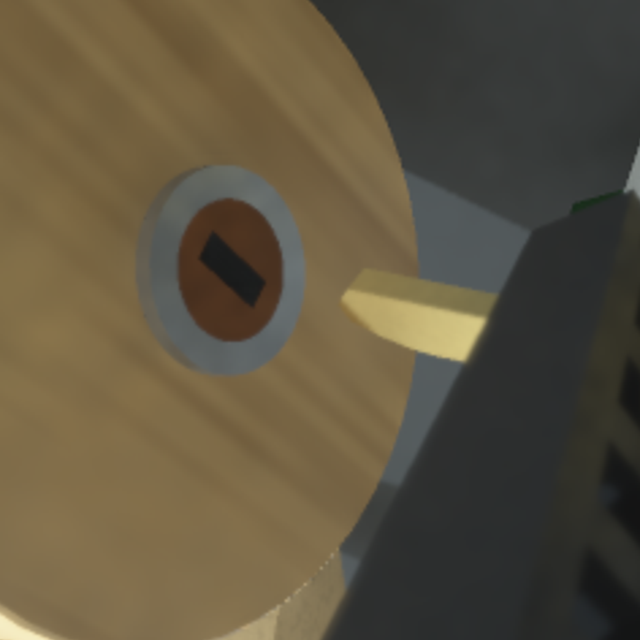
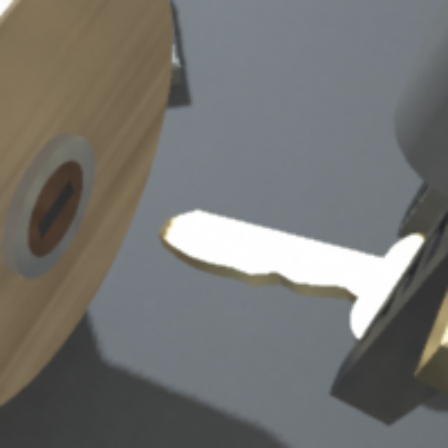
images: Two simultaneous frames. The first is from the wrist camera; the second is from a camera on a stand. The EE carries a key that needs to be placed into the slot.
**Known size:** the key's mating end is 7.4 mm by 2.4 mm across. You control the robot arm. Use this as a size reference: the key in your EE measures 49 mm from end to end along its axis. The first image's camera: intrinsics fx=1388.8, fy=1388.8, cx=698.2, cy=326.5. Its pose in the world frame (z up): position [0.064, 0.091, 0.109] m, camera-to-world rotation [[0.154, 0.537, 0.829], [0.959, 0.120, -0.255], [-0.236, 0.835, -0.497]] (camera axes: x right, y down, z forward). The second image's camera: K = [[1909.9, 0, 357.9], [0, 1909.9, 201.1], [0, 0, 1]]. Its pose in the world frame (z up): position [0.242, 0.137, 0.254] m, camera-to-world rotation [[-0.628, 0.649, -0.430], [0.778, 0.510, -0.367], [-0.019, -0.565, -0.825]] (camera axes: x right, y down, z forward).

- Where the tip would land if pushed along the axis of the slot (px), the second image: (52, 187)

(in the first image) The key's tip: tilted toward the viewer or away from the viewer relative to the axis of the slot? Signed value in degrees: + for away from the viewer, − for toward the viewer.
8
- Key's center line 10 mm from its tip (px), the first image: (437, 321)
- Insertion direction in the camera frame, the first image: [-0.90, 0.00, 0.44]
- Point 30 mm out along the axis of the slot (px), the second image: (261, 292)
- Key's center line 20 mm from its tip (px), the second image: (303, 269)
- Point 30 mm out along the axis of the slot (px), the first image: (503, 262)
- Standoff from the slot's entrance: 16.3 mm
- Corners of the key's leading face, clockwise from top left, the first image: (354, 283), (367, 300), (350, 321), (338, 304)
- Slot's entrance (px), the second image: (55, 208)
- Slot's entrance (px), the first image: (232, 270)

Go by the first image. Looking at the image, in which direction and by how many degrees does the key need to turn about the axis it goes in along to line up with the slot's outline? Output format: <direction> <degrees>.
counterclockwise 7

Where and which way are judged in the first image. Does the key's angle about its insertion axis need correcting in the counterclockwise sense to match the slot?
Yes.
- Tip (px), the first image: (352, 302)
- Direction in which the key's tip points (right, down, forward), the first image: [-0.83, -0.16, 0.54]

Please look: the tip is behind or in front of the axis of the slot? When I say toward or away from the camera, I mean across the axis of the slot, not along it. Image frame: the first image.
In front

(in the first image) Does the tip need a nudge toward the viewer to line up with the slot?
No
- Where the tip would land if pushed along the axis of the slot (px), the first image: (211, 304)
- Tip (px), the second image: (164, 232)
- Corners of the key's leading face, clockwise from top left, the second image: (166, 220), (171, 233), (162, 245), (157, 232)

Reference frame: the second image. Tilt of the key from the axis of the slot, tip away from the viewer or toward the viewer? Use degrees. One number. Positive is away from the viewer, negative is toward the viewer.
10

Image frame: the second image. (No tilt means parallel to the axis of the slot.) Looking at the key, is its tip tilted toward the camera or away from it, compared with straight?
away
